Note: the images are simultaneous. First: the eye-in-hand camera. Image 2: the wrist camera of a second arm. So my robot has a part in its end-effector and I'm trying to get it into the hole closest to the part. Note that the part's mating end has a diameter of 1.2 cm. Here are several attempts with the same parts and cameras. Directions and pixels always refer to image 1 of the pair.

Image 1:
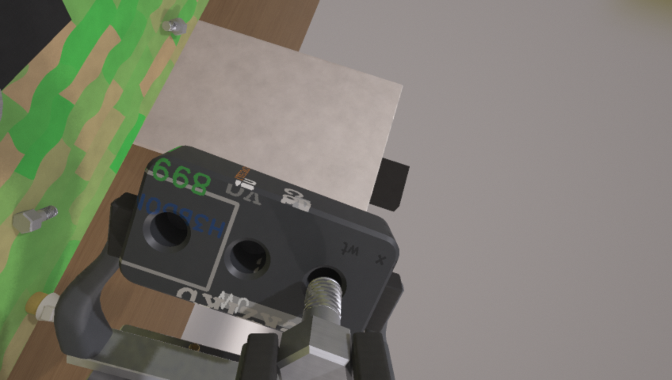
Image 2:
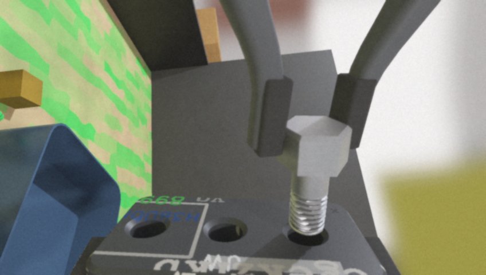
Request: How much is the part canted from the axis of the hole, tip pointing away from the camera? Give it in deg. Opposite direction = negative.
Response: -8

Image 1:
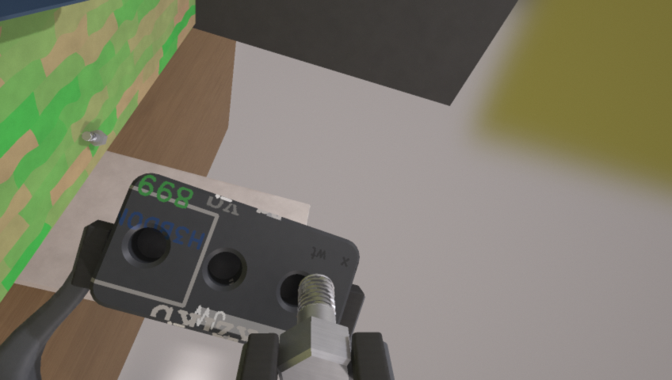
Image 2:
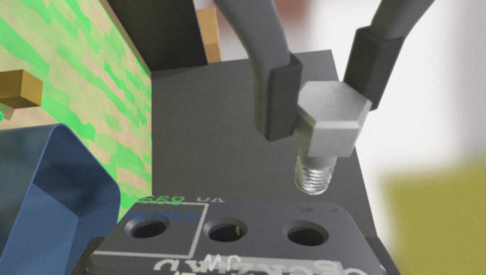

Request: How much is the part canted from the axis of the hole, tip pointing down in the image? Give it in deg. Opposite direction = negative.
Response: -29

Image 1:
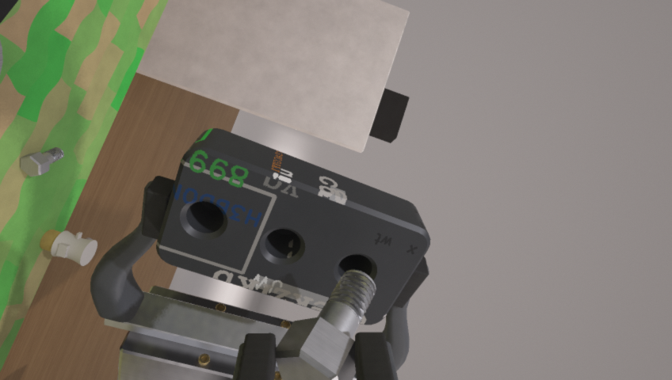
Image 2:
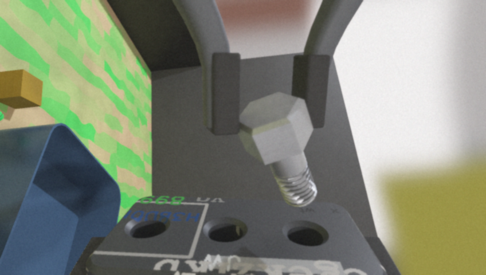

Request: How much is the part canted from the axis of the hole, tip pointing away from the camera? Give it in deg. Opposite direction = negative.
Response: -4
